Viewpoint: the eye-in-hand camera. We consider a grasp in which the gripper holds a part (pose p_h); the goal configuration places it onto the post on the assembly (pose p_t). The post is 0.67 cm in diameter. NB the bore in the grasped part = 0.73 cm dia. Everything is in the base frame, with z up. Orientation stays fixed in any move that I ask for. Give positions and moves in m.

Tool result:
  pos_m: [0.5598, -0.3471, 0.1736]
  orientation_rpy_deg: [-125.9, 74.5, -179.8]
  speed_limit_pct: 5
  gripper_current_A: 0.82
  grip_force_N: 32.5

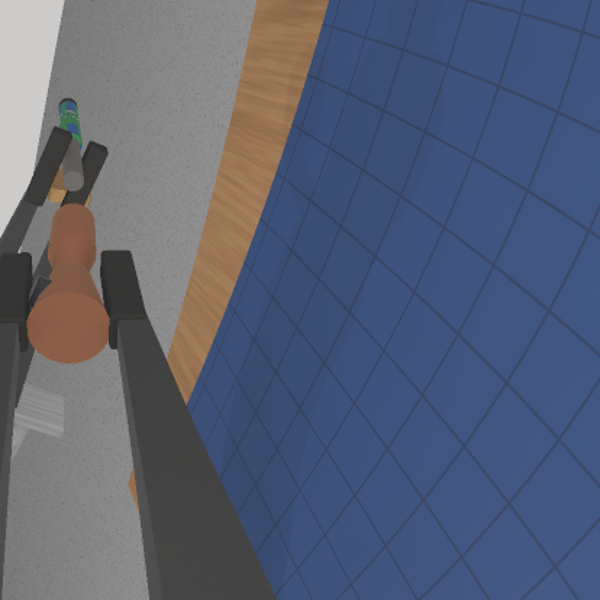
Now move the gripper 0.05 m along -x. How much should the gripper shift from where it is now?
[-0.0500, 0.0000, 0.0000]
